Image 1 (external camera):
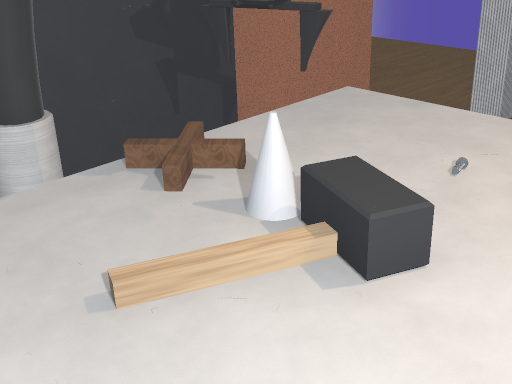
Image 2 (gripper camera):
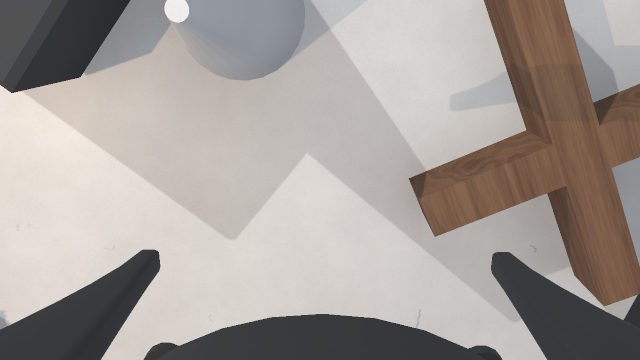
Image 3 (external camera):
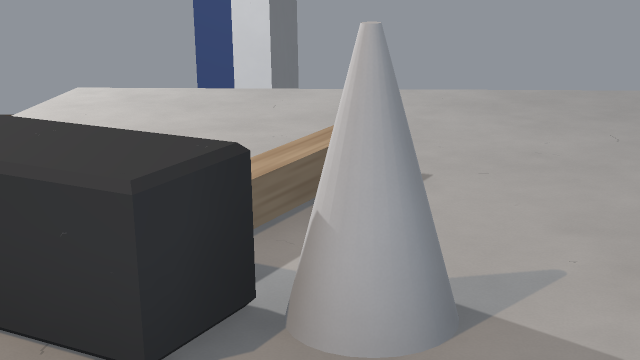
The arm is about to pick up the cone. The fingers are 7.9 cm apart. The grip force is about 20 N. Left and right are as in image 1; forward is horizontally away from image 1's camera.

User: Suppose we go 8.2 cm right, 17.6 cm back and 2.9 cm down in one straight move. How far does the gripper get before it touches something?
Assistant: All the way
